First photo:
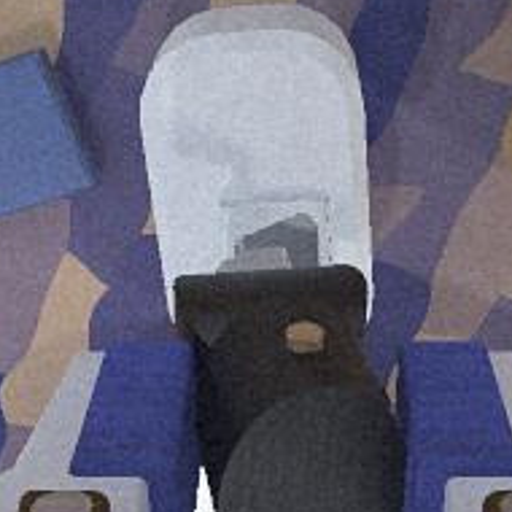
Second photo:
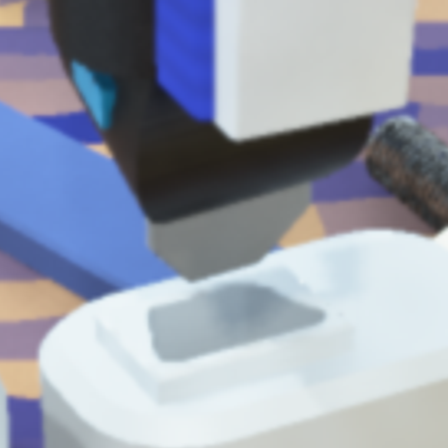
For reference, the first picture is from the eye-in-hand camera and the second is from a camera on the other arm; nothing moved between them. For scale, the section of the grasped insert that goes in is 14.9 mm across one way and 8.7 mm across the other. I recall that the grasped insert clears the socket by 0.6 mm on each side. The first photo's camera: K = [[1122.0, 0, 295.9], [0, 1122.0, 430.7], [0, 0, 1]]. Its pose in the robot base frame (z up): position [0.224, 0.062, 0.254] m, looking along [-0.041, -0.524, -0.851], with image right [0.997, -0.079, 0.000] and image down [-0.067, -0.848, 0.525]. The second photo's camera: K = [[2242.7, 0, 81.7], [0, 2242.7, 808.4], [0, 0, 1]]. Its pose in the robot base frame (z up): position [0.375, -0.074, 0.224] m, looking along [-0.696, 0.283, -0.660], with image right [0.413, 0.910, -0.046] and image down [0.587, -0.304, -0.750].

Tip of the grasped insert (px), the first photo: (238, 277)
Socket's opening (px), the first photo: (279, 278)
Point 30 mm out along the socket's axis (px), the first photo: (275, 400)
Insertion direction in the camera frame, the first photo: [0.00, -0.53, 0.85]
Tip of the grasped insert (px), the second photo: (217, 259)
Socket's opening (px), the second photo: (223, 317)
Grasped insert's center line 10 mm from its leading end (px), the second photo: (214, 168)
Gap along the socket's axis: 2.9 mm
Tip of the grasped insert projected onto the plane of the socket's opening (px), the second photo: (217, 288)
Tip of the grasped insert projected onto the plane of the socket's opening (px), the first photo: (239, 267)
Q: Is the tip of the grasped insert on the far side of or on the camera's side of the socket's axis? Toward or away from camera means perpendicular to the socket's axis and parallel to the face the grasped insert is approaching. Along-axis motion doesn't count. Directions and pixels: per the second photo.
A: Far side
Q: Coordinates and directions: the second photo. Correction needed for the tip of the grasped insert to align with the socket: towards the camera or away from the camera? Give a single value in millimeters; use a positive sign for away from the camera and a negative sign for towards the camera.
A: -5.1
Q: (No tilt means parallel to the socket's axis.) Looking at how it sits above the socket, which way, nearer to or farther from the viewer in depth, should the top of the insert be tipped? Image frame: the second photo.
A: Away from the viewer
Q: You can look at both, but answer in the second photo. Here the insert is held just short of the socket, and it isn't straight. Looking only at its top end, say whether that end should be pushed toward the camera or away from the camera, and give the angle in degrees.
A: Away from the camera, 13.6°
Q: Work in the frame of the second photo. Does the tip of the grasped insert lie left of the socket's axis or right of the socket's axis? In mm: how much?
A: Left, 0.5 mm
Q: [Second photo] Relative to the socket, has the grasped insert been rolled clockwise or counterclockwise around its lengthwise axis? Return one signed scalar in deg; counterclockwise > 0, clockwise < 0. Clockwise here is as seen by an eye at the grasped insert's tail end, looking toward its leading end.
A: -6.3
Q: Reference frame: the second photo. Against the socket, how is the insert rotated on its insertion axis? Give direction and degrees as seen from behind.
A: Clockwise 6.3°
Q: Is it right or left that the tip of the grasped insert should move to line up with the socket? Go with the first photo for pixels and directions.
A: Right
